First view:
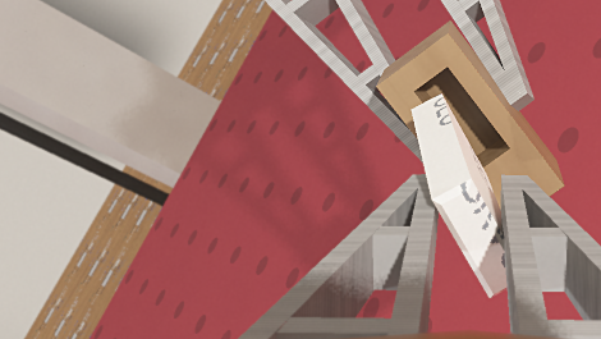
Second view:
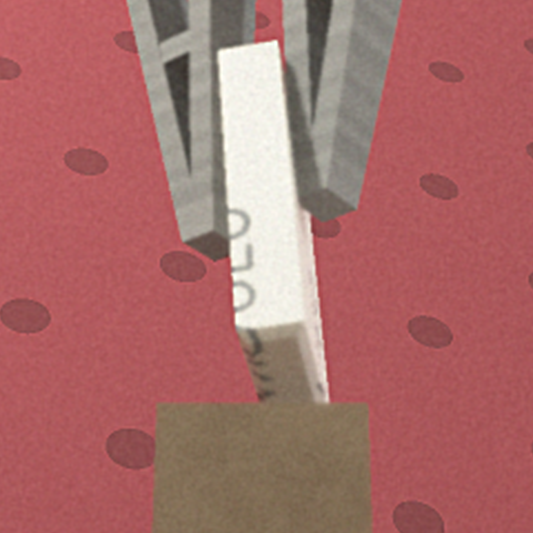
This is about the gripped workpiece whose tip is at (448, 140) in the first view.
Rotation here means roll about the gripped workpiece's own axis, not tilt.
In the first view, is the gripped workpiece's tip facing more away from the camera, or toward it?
away
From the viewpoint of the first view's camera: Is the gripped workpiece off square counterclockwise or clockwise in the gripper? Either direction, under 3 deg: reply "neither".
counterclockwise
